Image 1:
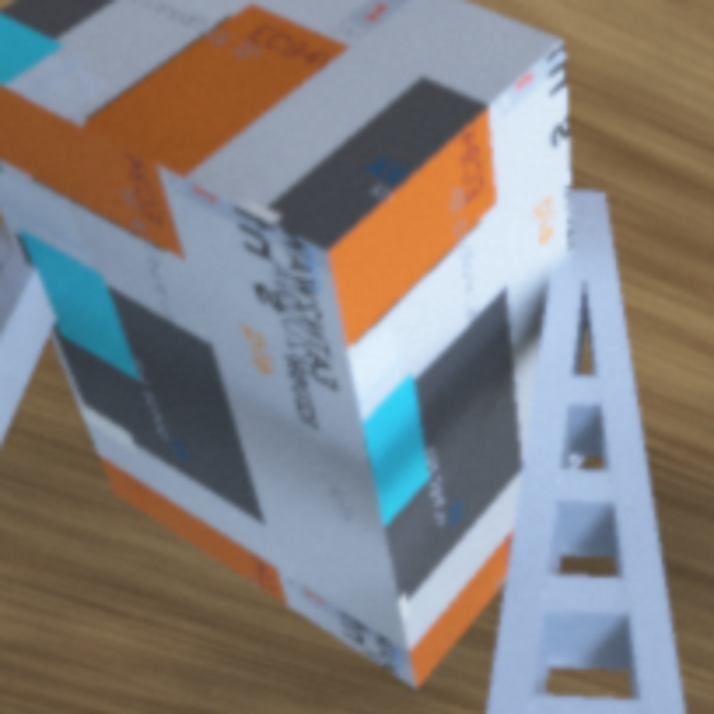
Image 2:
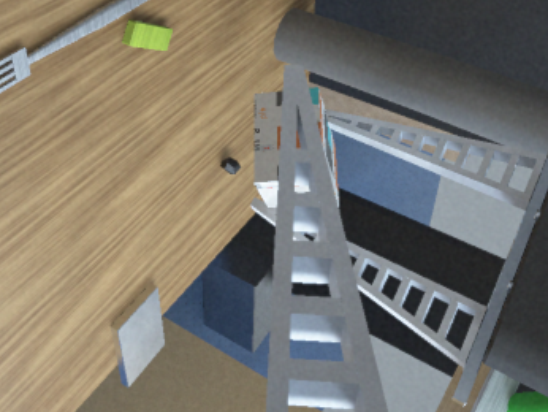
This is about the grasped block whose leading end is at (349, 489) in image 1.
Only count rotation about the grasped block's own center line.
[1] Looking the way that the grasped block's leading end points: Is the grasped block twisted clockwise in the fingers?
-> Yes
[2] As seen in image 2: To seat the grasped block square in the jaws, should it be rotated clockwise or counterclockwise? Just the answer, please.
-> Clockwise
